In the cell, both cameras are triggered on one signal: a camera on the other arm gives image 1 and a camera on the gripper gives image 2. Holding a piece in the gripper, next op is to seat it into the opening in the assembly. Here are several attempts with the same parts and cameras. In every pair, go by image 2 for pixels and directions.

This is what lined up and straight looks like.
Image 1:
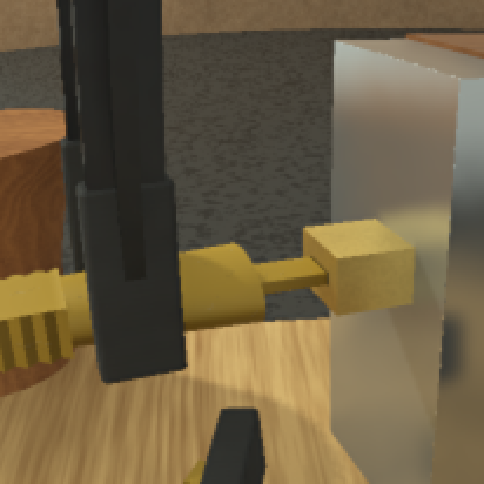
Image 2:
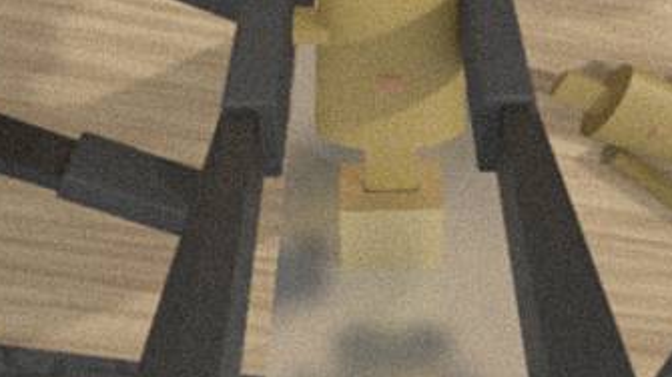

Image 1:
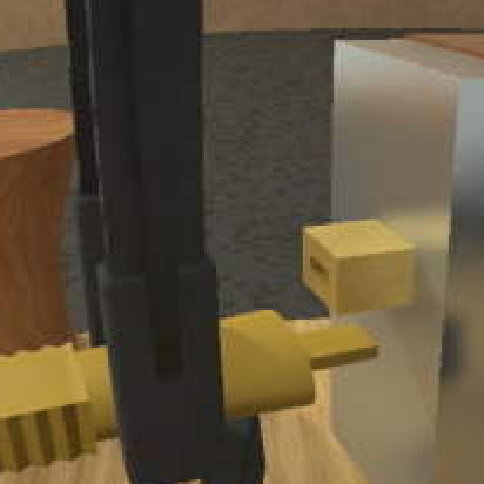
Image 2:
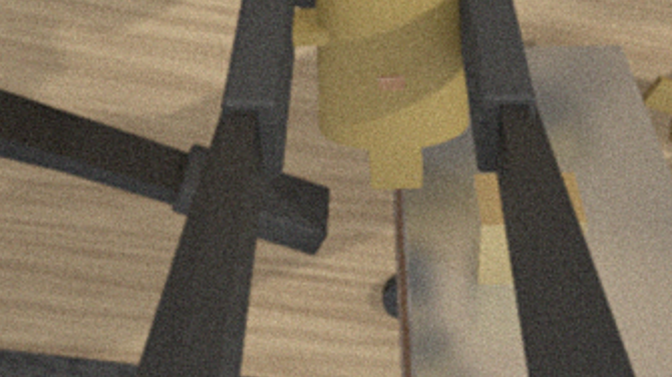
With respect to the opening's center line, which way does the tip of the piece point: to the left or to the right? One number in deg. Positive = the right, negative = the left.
2
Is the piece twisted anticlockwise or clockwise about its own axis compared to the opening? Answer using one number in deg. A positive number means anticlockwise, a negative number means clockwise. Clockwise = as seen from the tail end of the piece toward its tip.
-1
